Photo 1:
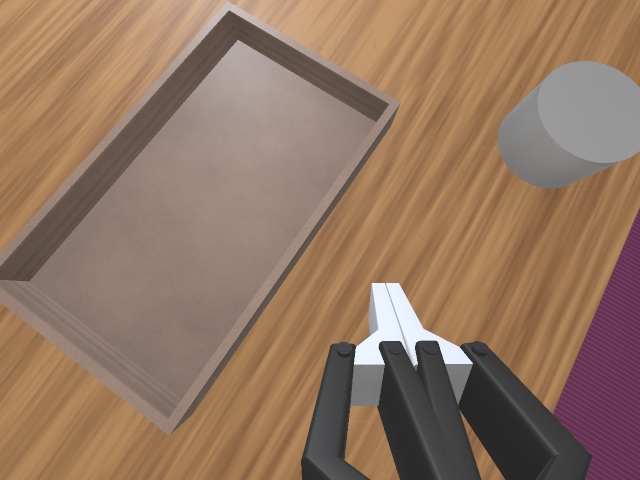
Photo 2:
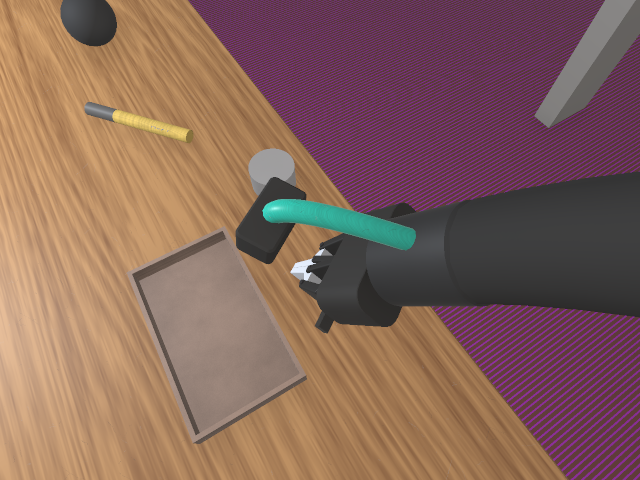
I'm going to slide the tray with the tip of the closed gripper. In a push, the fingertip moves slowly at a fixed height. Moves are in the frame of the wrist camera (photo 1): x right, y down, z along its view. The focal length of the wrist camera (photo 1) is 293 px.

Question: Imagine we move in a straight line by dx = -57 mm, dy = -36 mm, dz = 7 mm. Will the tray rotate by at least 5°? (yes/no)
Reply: no

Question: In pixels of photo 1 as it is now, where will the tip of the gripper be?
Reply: [253, 217]

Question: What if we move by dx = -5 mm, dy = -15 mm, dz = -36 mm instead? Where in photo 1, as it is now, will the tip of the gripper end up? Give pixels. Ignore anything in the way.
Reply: [394, 278]

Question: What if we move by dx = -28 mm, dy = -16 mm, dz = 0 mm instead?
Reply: [318, 264]

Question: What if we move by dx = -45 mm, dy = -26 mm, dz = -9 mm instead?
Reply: [274, 239]

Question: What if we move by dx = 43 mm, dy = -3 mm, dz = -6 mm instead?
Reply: [493, 297]
